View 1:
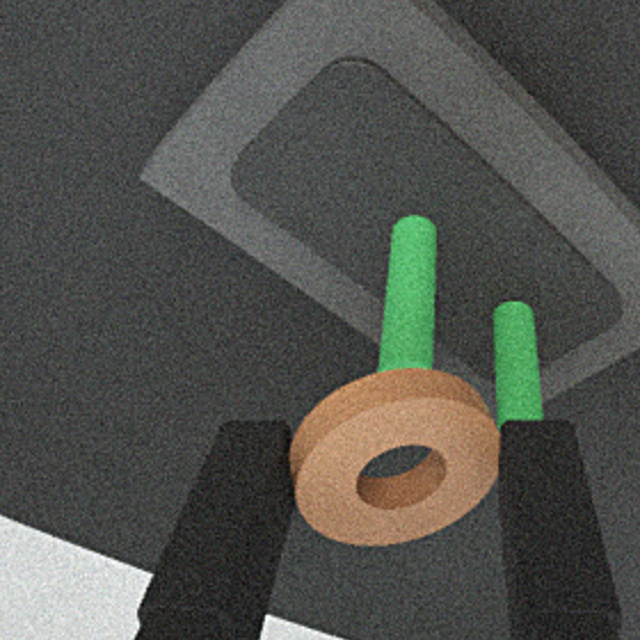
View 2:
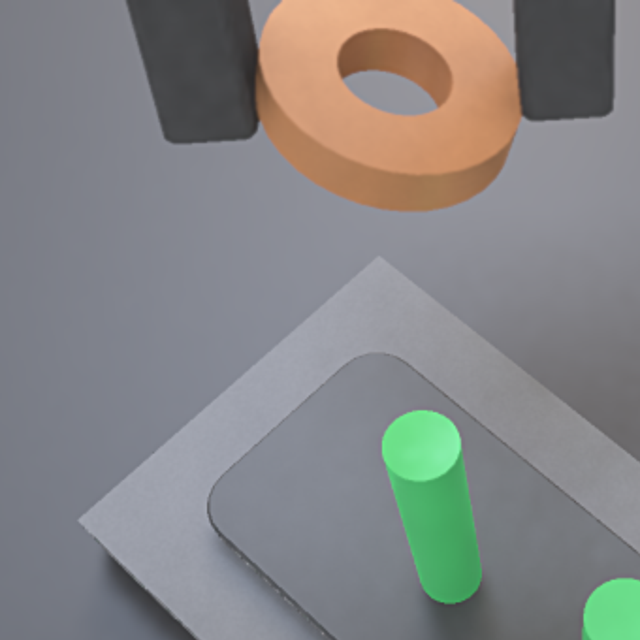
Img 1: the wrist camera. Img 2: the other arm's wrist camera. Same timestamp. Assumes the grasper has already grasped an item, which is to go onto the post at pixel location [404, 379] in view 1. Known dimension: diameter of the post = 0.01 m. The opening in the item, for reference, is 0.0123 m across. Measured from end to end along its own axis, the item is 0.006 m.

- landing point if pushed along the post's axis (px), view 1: [403, 283]

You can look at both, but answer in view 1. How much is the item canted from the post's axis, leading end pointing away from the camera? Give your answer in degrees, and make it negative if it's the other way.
+5
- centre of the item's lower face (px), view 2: [386, 112]

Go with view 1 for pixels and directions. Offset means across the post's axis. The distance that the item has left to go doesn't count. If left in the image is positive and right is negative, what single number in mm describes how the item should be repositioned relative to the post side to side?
-1 mm
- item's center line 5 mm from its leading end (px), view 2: [394, 77]
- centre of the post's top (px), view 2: [421, 445]
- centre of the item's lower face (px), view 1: [390, 446]

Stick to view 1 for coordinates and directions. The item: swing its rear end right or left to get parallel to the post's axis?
left

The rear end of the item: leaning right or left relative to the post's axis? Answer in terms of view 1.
right
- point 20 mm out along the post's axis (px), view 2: [402, 364]

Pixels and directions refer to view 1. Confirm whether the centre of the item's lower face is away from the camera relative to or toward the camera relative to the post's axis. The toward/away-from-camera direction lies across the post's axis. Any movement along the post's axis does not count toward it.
toward

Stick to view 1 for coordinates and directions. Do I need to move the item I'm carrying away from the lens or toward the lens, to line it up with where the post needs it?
I need to move it away from the lens.
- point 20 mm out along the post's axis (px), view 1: [399, 465]
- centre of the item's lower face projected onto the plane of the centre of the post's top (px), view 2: [419, 293]
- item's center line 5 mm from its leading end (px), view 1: [400, 473]
